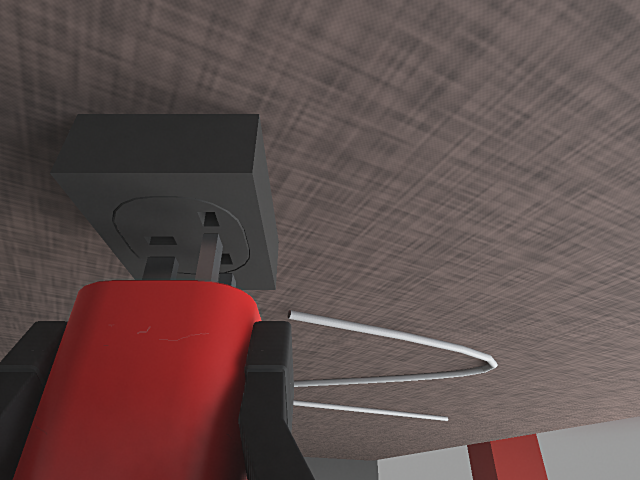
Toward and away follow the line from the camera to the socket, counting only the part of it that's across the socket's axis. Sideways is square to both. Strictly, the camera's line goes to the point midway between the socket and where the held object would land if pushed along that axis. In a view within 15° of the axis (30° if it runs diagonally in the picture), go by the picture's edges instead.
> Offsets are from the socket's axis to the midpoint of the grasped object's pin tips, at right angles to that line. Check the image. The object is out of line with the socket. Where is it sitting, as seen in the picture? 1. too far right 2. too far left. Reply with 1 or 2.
1
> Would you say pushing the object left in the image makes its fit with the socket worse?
No
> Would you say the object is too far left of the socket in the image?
No
